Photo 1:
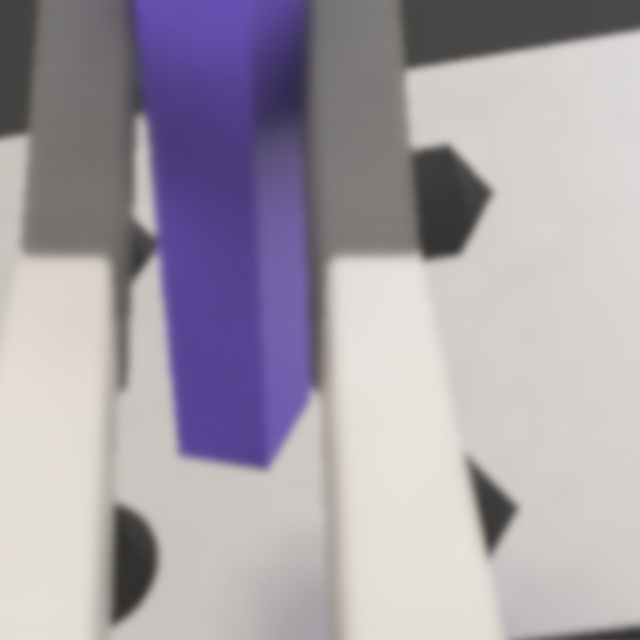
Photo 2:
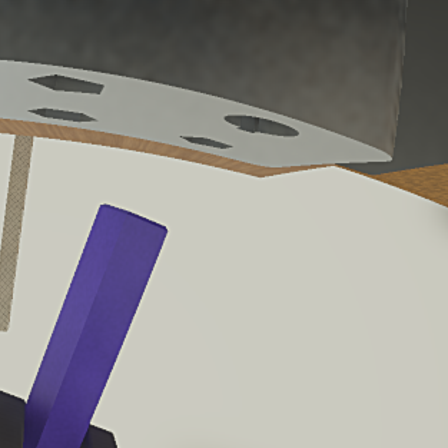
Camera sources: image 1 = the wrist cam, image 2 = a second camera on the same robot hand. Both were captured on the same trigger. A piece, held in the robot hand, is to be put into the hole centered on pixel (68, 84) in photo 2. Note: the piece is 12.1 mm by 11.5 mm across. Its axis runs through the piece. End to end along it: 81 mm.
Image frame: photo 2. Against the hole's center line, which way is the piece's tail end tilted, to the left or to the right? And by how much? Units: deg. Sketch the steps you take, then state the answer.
Tip at x=137, y=215
30 mm back along its center line: x=74, y=378
If it were straight, that would be at x=107, y=385
The difference has a component of 34.2 px to the left
At about 5.69 px/mm, that's 34.2 / 5.69 = 6.0 mm
Its tail end leans asin(6.0 / 30) = 12° that way, so its tip points to the right
Final answer: Left, 12°

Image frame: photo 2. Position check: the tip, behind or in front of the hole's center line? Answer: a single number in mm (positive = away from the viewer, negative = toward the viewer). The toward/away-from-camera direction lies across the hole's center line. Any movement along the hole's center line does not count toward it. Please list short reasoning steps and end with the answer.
Photo 2: tip at x=137, y=215, hole at x=68, y=84
Photo 1: tip at x=235, y=412, hole at x=445, y=517
Let g be the gap along the axis, d the offset away from photo 2's camera, and s the offset to the right in photo 2
s ≈ 14.1 mm
In photo 2 it looks 19.6 mm out along the axis: 0.98 g + 0.21 d - 0.02 s = 19.6
In photo 1 it looks 13.3 mm out along the axis: 0.5 g + 0.86 d + 0.12 s = 13.3
Solving: g = 19.9 mm, d = 1.9 mm
Final answer: 1.9

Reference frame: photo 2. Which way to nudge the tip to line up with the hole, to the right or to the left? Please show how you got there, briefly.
Tip at x=137, y=215, hole at x=68, y=84
Gap along the axis ≈ 19.9 mm
Pushed straight in, it lands at x=155, y=100
Its miss has a component of 88.4 px to the right
Scale that way ≈ 6.28 px/mm
Offset = 88.4 / 6.28 = 14.1 mm
Final answer: Left

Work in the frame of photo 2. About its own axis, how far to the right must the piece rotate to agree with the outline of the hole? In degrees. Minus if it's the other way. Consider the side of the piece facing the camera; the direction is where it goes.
6
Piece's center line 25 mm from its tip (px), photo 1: x=224, y=234
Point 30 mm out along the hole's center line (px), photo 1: x=379, y=327
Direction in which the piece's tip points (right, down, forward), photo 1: [0.04, 0.72, 0.69]
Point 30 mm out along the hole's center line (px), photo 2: x=43, y=262
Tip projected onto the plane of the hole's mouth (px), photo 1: x=287, y=531

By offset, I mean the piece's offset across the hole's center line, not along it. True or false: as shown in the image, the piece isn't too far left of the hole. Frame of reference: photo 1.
False

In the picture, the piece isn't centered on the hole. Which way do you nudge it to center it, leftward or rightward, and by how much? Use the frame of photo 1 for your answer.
Rightward, 13.4 mm
